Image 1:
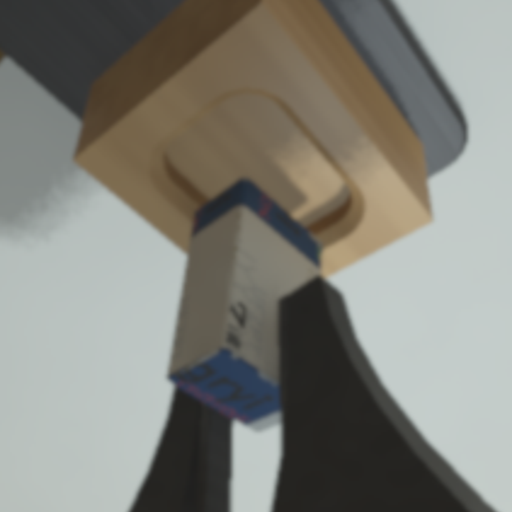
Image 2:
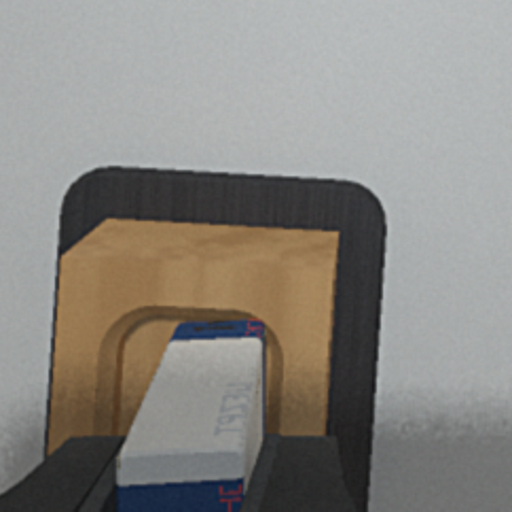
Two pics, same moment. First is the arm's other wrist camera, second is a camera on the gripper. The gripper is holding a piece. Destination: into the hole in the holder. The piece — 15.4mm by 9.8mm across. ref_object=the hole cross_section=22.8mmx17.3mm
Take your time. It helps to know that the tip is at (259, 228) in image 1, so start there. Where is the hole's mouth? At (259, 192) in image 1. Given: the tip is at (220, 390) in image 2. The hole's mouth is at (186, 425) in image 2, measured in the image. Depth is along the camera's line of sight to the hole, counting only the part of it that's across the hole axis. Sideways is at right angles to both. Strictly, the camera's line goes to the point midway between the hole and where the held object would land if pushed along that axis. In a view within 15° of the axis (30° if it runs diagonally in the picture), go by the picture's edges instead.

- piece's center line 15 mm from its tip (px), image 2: (201, 466)
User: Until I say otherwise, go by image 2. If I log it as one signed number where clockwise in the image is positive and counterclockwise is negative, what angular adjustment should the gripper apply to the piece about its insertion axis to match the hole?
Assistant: 4°
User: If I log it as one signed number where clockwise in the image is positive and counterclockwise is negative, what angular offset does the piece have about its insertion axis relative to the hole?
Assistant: -4°
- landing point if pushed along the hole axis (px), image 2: (221, 388)
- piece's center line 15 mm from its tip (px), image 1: (250, 316)
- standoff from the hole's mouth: 0.5 mm
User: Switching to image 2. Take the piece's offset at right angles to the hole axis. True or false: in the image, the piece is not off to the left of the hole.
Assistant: True
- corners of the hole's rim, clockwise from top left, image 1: (146, 167), (253, 86), (366, 214), (263, 273)
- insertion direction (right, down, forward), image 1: [0.03, -0.84, 0.53]
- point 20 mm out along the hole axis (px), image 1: (254, 311)
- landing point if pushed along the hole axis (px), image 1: (259, 225)
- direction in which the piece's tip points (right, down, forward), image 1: [0.07, -0.86, 0.50]
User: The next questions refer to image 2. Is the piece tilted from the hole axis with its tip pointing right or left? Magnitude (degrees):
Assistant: left, 3°
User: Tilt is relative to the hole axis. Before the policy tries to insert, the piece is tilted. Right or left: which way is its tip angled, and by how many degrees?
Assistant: Left, 3 degrees
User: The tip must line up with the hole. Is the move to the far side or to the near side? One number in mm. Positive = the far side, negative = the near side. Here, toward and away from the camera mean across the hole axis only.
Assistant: +5.2
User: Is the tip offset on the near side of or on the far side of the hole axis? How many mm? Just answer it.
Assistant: near side, 5.2 mm
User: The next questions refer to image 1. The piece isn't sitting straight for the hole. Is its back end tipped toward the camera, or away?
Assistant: Away
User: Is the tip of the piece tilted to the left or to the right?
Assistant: The tip is tilted to the right.
